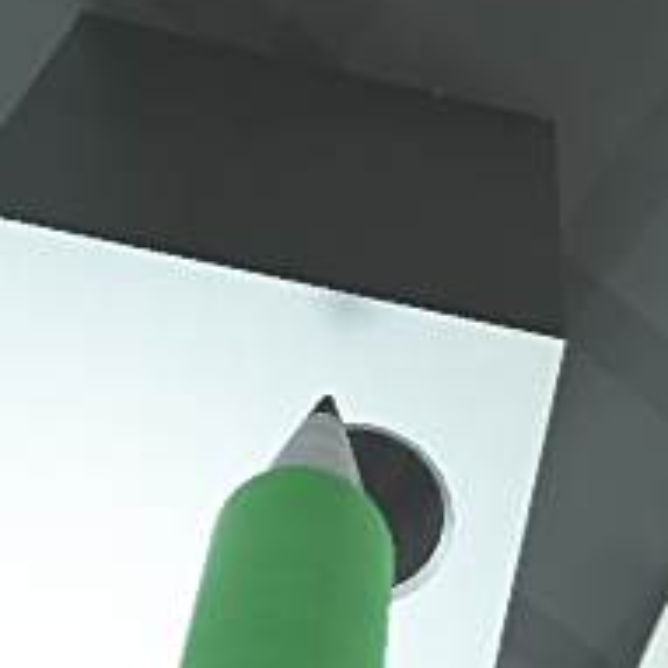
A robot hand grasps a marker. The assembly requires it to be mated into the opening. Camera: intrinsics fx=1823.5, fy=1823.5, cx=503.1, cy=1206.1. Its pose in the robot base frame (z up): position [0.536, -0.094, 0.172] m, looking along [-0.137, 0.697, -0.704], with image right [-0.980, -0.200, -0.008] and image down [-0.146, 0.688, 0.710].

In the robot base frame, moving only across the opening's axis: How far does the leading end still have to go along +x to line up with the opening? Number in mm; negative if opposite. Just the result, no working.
-4.1
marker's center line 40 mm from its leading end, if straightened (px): (283, 638)

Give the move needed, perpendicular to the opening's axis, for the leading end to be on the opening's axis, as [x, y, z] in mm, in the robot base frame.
[-4.1, 13.4, 0.0]

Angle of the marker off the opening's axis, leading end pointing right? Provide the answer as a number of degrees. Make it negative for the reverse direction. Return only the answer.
-0.6
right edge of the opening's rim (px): (442, 535)

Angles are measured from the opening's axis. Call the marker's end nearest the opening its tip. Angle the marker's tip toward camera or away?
toward

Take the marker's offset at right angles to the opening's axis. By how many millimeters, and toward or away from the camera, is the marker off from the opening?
13.3 mm toward the camera.
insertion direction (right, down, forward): [0.01, -0.71, 0.70]
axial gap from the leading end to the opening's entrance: 9.1 mm
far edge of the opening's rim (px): (346, 594)
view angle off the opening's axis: 25.0°
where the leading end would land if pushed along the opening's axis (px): (335, 361)

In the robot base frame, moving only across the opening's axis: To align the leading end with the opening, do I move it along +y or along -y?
+y
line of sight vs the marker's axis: 20.0°
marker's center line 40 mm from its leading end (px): (292, 619)
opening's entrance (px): (360, 517)

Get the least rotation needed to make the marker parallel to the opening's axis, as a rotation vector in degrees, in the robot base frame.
[-2, 1, 0]

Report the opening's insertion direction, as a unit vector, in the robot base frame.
[0.00, 0.00, -1.00]

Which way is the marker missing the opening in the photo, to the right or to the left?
It's missing it to the left.

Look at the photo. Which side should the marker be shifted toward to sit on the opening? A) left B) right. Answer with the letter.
B
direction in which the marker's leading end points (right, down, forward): [-0.01, -0.69, 0.73]
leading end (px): (327, 402)
